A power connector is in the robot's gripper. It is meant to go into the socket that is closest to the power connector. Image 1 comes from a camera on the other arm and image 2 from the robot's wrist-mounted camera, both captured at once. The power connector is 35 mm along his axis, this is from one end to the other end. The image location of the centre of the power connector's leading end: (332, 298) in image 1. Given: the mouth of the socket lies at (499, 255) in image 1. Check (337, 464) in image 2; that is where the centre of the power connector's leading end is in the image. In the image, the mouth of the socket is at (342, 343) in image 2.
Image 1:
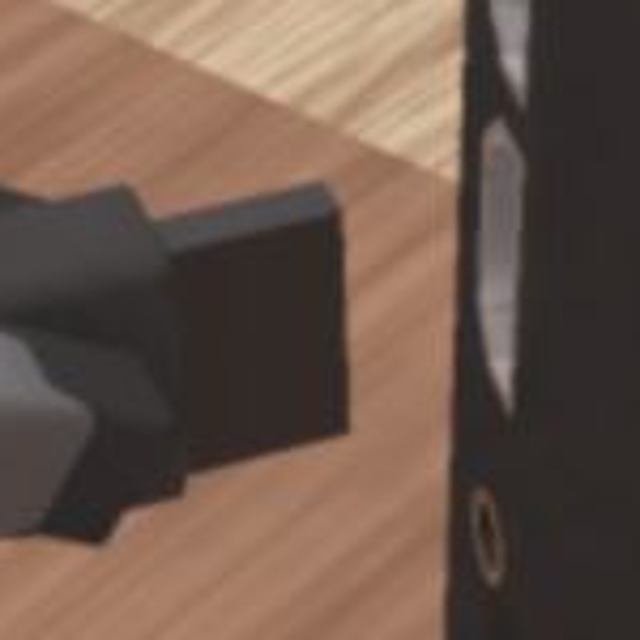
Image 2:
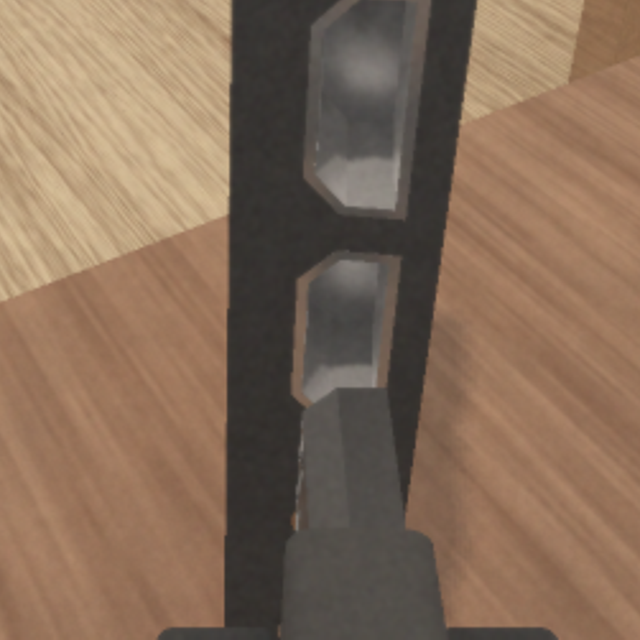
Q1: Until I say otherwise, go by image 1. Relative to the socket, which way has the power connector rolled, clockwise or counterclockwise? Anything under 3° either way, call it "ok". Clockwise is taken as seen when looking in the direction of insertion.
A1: ok
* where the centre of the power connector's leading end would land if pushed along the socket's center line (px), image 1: (498, 273)
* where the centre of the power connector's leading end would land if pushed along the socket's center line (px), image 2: (341, 355)
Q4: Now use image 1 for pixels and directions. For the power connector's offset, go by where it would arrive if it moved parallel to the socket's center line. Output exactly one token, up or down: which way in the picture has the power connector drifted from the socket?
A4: down
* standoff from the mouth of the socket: 15 mm
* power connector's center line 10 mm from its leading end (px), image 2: (345, 558)
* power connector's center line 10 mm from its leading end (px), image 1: (219, 326)
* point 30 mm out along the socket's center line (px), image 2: (332, 598)
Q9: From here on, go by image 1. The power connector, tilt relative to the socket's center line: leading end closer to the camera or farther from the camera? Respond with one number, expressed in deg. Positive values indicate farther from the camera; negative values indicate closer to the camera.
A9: 4
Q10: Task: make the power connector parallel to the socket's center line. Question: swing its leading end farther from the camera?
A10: no
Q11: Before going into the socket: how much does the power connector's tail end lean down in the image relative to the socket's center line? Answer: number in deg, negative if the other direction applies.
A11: 5
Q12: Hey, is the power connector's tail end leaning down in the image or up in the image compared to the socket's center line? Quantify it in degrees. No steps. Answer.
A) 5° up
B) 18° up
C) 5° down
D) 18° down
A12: C
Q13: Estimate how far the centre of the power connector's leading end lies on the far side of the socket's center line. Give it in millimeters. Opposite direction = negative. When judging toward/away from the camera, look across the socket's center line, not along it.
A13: 1
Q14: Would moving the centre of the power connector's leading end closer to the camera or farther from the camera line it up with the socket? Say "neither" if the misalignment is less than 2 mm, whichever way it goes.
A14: neither
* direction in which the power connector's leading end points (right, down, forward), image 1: [0.93, -0.23, 0.29]
